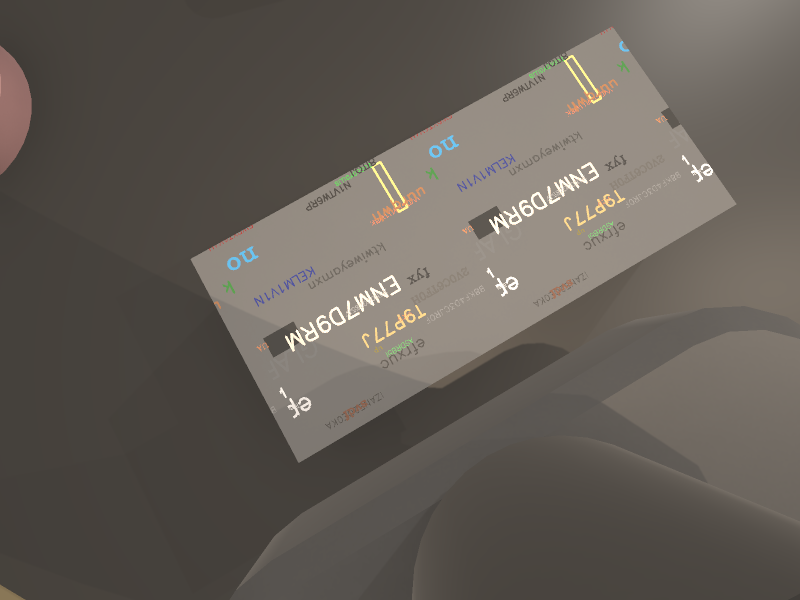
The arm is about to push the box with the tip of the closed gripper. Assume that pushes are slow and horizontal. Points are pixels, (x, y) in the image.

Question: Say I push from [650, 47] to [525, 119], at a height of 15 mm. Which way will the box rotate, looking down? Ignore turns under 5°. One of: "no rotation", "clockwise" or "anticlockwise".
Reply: anticlockwise
